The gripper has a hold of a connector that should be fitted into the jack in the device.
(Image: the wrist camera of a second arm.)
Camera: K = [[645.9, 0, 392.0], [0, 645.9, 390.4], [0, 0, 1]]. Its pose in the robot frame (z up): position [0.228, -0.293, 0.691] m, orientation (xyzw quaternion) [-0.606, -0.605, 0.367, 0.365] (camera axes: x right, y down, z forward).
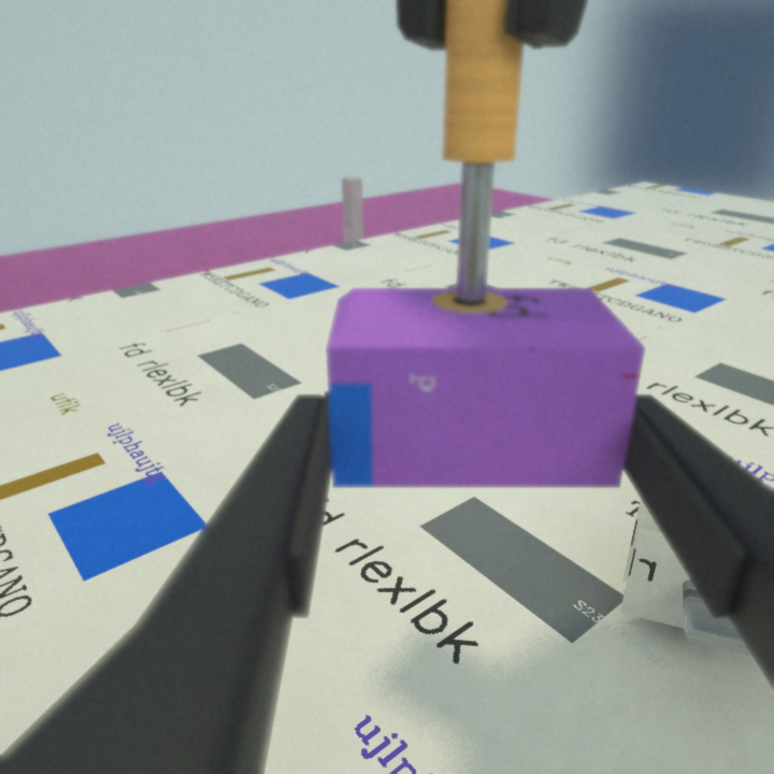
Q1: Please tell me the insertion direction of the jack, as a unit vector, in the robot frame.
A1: [0.04, 0.00, -1.00]

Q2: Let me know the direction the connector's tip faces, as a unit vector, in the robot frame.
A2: [0.04, 0.00, -1.00]
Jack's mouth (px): (469, 301)
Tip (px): (470, 300)
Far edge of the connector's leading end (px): (470, 297)
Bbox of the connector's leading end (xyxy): [460, 297, 481, 303]
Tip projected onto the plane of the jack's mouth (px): (470, 301)
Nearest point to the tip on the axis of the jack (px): (469, 300)
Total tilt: 0°
